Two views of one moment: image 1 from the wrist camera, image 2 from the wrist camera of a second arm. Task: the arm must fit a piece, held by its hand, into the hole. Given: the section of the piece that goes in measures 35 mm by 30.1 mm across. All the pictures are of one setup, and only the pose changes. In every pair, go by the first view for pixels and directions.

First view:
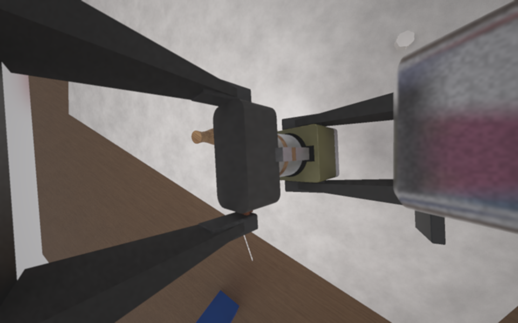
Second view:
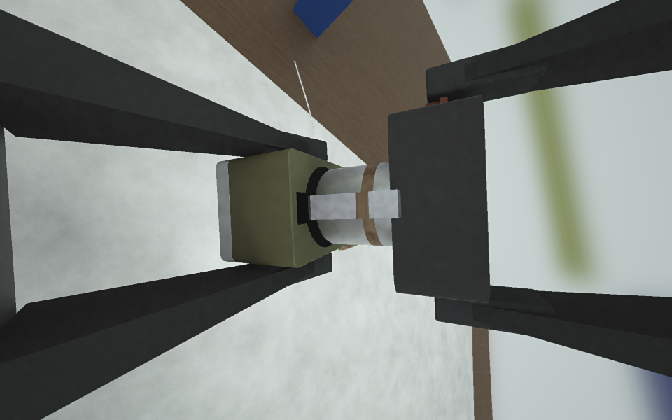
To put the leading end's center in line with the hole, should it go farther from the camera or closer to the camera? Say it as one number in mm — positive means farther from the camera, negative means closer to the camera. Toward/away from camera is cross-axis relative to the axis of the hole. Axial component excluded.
0.0
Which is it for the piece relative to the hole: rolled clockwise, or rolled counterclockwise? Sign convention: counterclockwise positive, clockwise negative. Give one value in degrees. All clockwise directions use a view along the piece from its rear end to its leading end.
0
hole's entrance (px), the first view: (287, 155)
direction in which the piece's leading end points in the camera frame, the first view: [0.71, -0.05, 0.70]

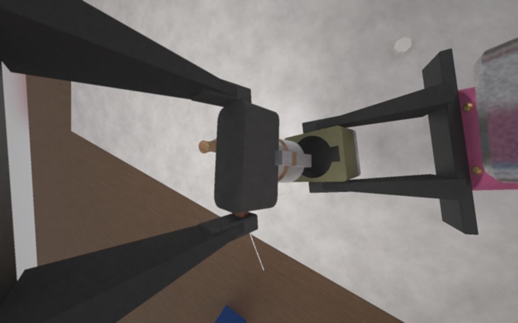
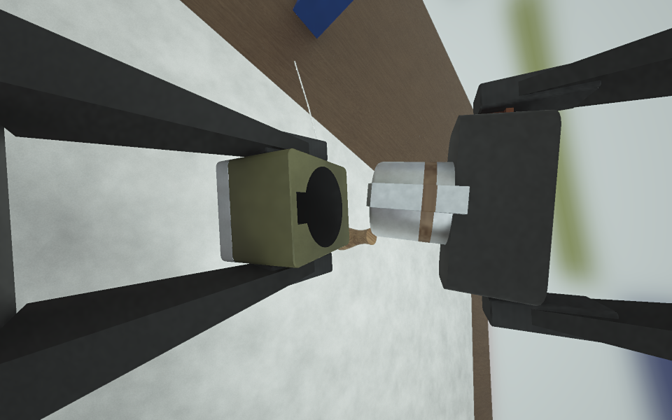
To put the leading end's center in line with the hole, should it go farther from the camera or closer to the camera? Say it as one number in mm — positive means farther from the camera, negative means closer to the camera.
-7.9
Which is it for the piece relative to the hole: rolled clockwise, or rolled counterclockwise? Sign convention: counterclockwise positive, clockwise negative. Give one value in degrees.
-4
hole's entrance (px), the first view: (310, 157)
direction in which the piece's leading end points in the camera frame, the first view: [0.76, 0.06, 0.65]

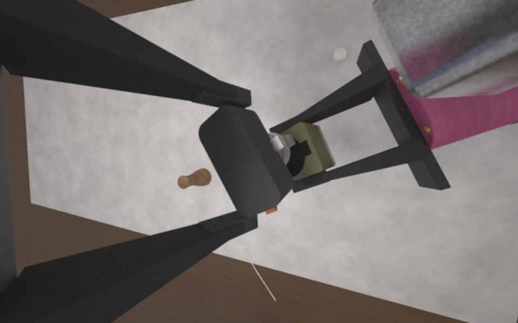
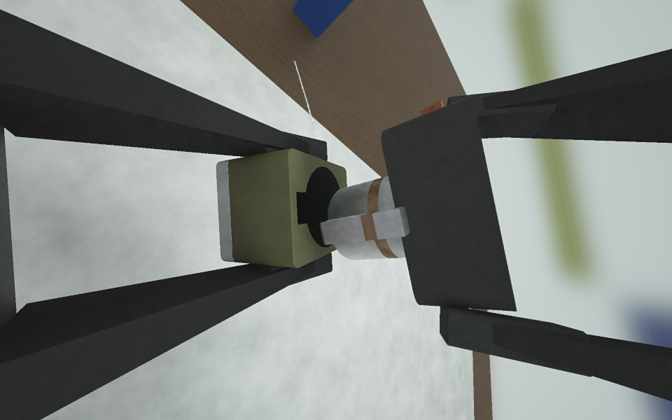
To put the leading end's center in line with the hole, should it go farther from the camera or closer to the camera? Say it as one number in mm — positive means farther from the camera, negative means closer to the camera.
-7.0
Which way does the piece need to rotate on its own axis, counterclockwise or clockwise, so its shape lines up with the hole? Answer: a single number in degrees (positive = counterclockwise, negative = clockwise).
-5
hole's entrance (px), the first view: (285, 157)
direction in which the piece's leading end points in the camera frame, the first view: [0.44, -0.16, 0.88]
